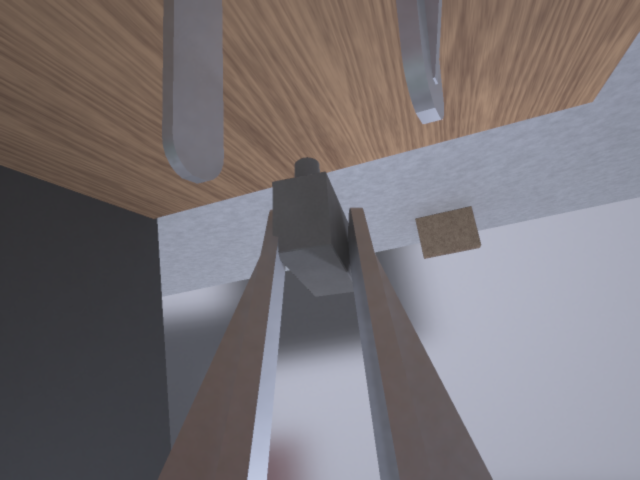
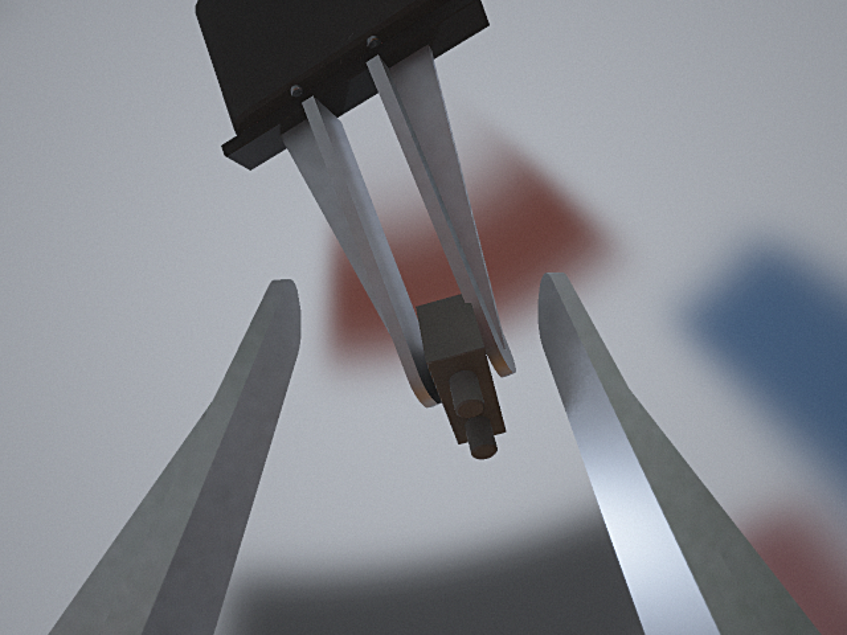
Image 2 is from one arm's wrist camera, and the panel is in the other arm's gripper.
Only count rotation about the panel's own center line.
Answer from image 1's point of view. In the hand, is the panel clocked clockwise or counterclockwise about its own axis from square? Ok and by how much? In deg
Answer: Counterclockwise, 14.2°
